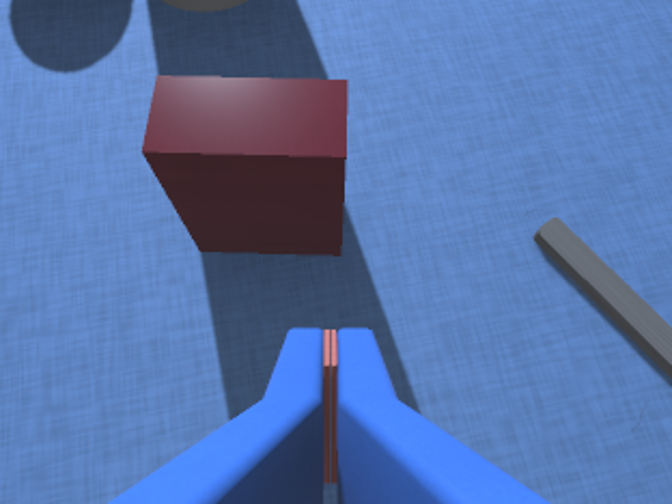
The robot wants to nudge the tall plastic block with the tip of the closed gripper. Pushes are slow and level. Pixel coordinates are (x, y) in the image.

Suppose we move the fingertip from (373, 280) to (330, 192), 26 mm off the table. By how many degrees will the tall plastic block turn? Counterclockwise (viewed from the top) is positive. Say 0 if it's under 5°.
35
